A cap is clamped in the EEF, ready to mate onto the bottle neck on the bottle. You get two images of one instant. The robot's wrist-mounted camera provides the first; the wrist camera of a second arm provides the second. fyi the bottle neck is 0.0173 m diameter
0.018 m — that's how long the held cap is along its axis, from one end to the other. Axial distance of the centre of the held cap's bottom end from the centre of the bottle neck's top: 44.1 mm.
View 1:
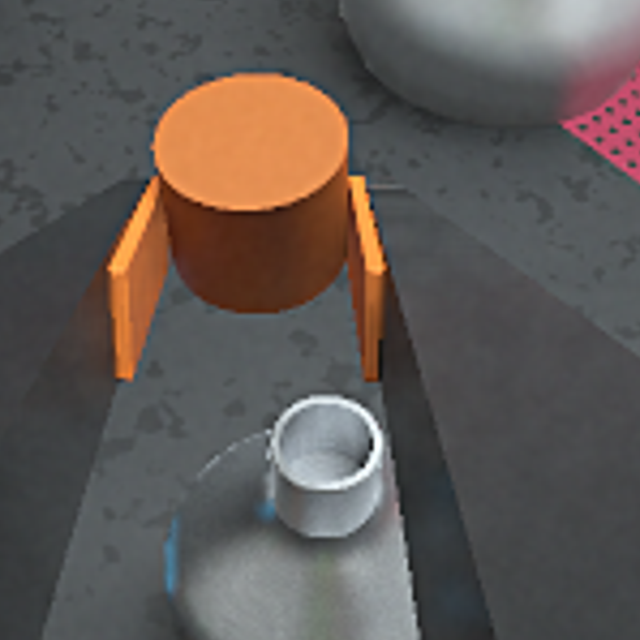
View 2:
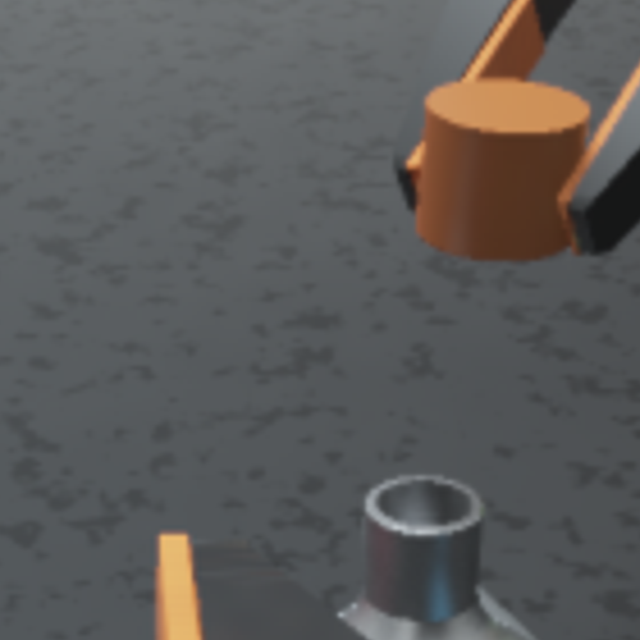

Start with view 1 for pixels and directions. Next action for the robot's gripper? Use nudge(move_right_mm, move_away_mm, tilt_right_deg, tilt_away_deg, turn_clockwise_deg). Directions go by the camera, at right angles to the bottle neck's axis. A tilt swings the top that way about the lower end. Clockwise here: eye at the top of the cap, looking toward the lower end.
nudge(8.9, 0.0, 2, 1, 0)
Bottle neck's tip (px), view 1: [326, 441]
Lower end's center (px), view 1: [260, 245]
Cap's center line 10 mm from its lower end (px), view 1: [255, 187]
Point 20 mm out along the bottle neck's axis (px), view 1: [330, 364]
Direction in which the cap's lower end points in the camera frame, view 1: [0.04, 0.69, 0.72]
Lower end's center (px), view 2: [493, 233]
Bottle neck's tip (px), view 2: [424, 503]
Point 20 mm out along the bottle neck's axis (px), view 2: [429, 379]
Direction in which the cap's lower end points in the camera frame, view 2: [-0.01, 0.86, 0.51]
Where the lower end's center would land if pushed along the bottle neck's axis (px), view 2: [476, 520]
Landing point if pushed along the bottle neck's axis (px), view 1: [267, 441]

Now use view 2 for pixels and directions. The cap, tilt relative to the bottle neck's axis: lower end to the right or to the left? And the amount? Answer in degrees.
2.5 degrees left

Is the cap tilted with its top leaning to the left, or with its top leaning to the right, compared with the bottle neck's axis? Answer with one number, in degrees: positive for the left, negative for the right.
-2.5
